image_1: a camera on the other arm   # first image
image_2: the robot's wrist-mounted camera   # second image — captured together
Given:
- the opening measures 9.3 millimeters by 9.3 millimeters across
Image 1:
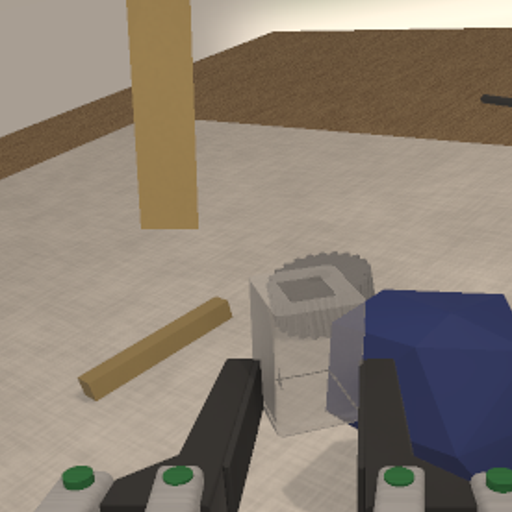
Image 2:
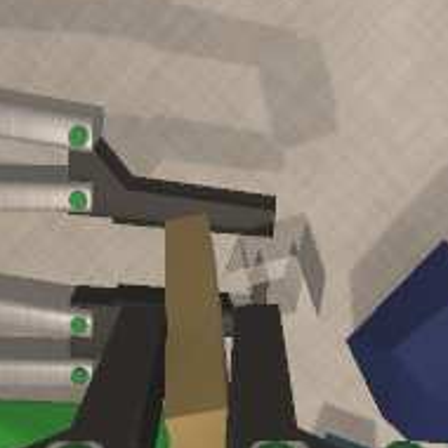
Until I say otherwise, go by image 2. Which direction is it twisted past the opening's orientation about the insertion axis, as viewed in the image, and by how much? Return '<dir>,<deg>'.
clockwise,10

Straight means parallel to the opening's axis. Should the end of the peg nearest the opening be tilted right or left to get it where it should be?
right

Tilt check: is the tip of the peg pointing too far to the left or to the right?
left

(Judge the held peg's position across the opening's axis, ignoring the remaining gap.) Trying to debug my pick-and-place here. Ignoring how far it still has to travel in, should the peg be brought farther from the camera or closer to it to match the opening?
Farther

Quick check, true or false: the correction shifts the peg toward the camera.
False

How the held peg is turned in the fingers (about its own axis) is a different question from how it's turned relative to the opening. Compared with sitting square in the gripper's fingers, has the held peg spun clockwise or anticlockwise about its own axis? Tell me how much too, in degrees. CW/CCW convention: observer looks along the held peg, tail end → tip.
anticlockwise, 8°
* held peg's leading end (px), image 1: (169,224)
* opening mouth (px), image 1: (306,288)
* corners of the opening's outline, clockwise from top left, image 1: (276,282), (320,276), (336,295), (291,302)
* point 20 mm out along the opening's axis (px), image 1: (305,188)
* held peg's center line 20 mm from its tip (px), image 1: (163,92)
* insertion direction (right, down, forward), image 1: [-0.03, 0.83, 0.56]
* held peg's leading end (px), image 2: (189,236)
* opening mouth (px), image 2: (270,299)
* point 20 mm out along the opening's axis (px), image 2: (260,338)
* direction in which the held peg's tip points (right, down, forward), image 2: [-0.09, -0.52, 0.85]
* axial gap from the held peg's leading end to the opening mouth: 19 mm
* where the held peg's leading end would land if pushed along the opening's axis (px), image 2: (205,205)
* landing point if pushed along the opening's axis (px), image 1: (180,325)
